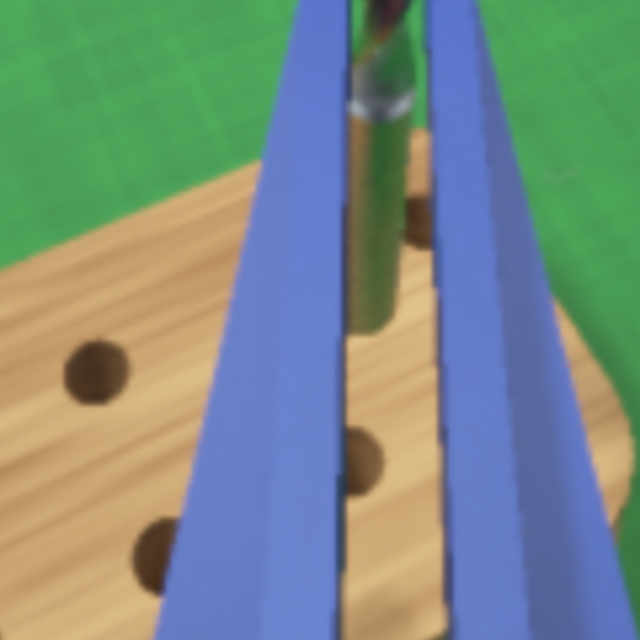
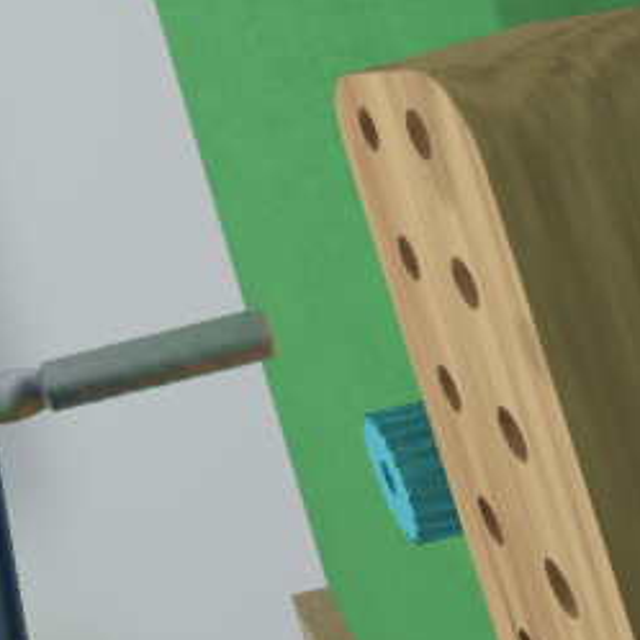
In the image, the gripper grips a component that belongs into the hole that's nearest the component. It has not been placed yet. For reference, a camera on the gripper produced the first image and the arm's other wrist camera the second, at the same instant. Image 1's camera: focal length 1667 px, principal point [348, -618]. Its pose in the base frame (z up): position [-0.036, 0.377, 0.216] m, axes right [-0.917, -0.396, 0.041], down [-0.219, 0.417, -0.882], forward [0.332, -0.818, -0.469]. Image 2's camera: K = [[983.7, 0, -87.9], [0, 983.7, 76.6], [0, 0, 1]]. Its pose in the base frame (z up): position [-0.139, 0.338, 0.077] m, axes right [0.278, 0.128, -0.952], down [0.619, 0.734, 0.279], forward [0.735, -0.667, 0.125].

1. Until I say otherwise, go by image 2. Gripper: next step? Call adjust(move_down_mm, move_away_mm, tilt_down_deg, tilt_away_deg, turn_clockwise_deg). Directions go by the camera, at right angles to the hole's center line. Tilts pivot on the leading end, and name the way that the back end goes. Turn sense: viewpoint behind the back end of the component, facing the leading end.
adjust(0.0, 0.0, 0, 0, 0)

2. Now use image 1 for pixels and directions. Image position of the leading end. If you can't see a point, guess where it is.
[361, 306]

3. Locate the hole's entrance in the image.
[350, 461]

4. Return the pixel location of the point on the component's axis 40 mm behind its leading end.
[380, 24]

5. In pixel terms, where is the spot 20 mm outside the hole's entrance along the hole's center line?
[358, 347]

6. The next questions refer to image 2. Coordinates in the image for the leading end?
[268, 332]

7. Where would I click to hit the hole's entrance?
[464, 283]

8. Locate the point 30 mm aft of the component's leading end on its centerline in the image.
[60, 384]

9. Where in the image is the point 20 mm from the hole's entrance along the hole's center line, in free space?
[317, 319]

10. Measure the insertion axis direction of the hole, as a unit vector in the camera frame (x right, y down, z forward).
[0.95, -0.28, -0.12]

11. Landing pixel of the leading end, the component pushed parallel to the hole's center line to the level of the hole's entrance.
[465, 283]

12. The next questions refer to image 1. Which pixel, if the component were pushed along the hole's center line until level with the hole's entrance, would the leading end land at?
[350, 461]
